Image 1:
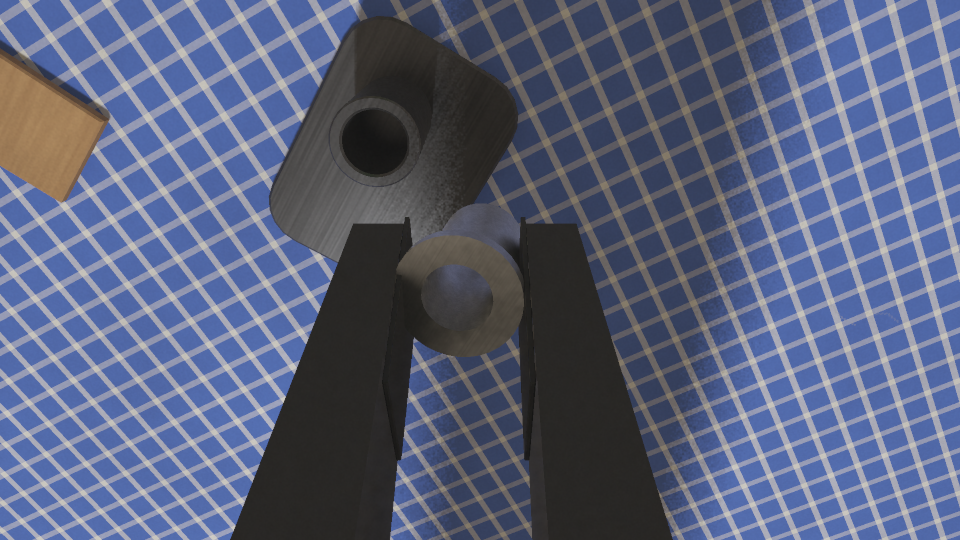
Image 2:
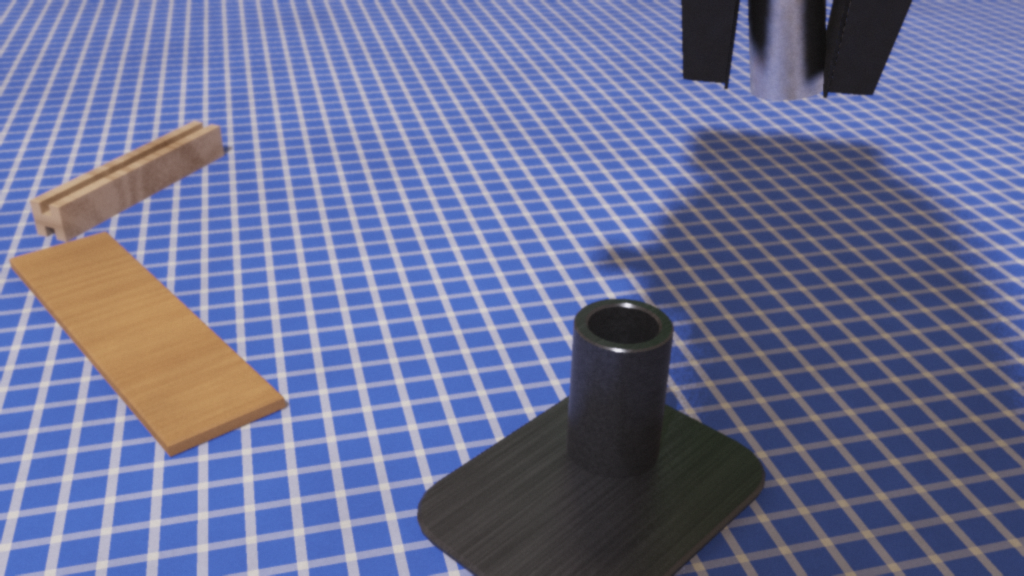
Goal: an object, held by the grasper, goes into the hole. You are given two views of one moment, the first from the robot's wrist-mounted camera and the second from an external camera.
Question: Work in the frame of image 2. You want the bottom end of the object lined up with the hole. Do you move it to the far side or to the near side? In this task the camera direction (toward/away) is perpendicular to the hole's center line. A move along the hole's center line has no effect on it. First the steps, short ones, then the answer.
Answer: Image 2: tip at (787,88), hole at (623,322)
Image 1: tip at (483,242), hole at (374,143)
Let g be the gap along the axis, d the offset away from image 2's camera, and s the offset to the right in image 2
s ≈ 24.9 mm
In image 2 it looks 43.2 mm out along the axis: 0.85 g + 0.53 d - 0.04 s = 43.2
In image 1 it looks 2.8 mm out along the axis: 0.27 g - 0.77 d - 0.58 s = 2.8
Solving: g = 54.1 mm, d = -3.4 mm
So: far side

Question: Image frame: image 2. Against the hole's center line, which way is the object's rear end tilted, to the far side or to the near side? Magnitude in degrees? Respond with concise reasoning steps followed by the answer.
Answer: Tip at (787,88)
10 mm back along its center line: (787,31)
If it were straight, that would be at (797,31)
The difference has a component of 0.0 px to the far side
At about 1.59 px/mm, that's 0.0 / 1.59 = 0.0 mm
Its rear end leans asin(0.0 / 10) = 0° that way
So: 0°

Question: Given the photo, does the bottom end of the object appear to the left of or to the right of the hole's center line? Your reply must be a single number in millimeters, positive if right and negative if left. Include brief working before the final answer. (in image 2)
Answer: Tip at (787,88), hole at (623,322)
Gap along the axis ≈ 53.9 mm
Pushed straight in, it lands at (745,346)
Its miss has a component of 123.4 px right
Scale that way ≈ 4.96 px/mm
Offset = 123.4 / 4.96 = 24.9 mm
So: 24.9
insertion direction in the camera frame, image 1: [0.00, -0.39, 0.92]
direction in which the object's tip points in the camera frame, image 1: [0.17, -0.38, 0.91]
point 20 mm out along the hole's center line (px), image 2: (631,237)
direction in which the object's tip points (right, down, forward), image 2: [0.14, 0.87, 0.47]
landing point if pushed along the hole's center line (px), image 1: (484,156)

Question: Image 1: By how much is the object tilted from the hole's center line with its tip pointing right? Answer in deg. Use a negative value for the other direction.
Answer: 10
